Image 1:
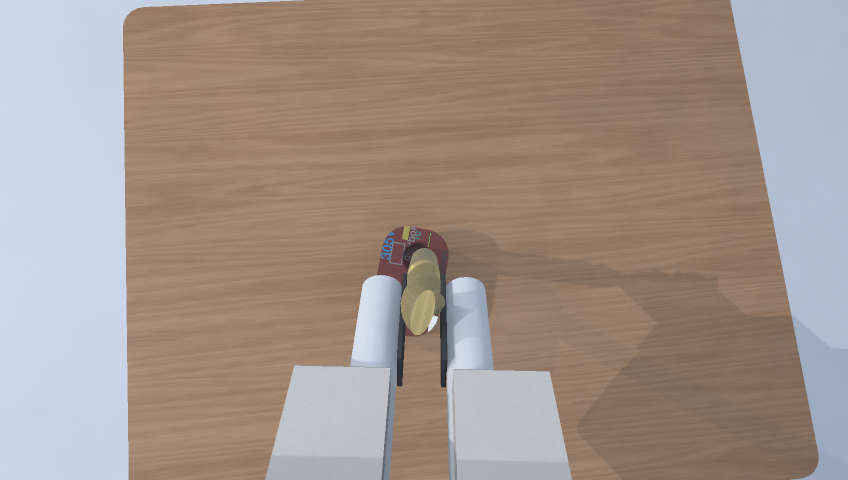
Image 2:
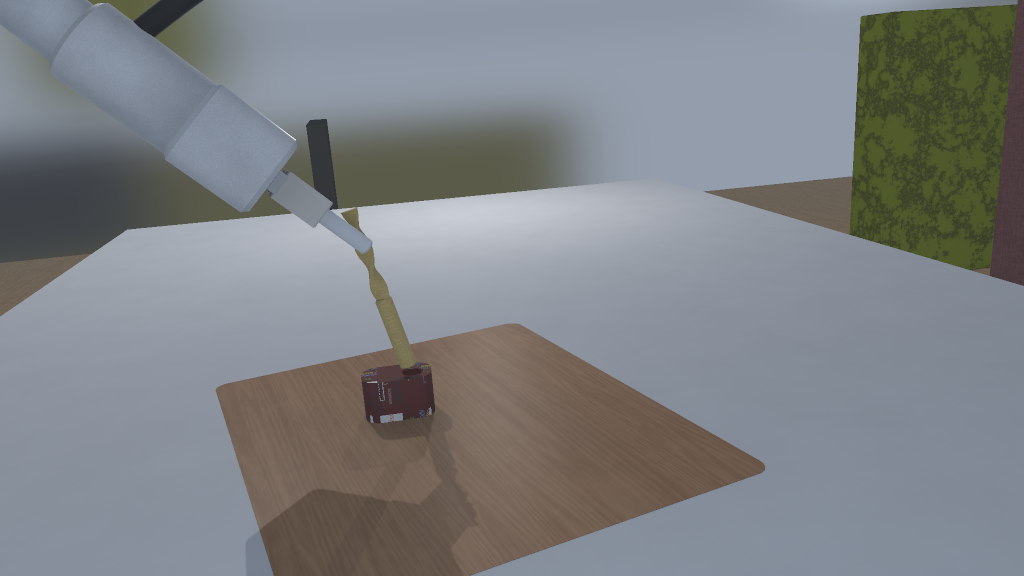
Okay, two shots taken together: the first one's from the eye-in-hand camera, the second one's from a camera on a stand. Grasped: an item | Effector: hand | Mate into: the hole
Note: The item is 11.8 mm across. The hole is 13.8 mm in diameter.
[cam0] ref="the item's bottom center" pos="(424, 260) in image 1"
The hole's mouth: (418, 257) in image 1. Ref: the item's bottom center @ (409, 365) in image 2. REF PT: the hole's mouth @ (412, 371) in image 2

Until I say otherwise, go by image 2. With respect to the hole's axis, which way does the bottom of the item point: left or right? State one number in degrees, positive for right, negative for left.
14
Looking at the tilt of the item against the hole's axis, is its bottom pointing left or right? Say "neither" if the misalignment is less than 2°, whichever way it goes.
Right
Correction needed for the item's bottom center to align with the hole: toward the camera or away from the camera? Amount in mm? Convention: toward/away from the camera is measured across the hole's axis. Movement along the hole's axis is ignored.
Away, 2.6 mm
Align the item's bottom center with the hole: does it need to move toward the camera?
No
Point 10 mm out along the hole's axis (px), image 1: (419, 254)
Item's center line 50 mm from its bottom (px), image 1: (423, 275)
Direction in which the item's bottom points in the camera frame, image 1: [0.00, -0.07, 1.00]
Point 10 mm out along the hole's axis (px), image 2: (410, 358)
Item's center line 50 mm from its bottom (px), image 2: (384, 302)
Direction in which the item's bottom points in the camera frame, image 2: [0.31, 0.91, 0.26]
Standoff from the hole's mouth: 5.4 mm
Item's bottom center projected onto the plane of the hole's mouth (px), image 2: (409, 372)
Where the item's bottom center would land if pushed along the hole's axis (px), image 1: (423, 262)
